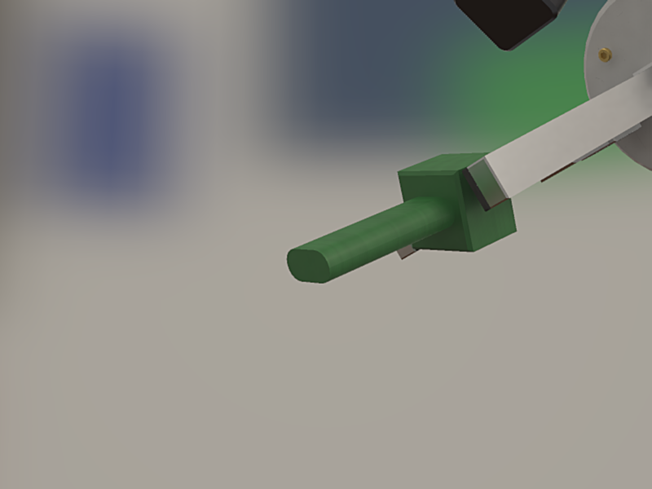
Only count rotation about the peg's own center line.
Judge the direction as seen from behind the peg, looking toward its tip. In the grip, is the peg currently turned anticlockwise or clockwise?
anticlockwise
